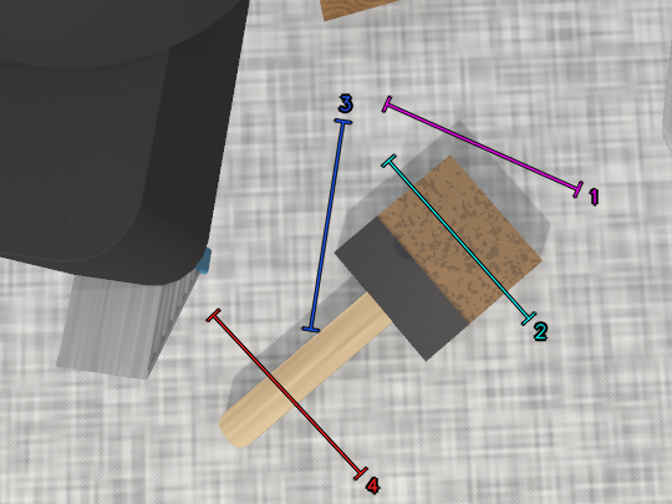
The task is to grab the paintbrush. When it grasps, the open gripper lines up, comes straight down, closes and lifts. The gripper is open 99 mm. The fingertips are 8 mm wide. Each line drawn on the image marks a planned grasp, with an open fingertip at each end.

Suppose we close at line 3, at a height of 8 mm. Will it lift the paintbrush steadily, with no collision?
No
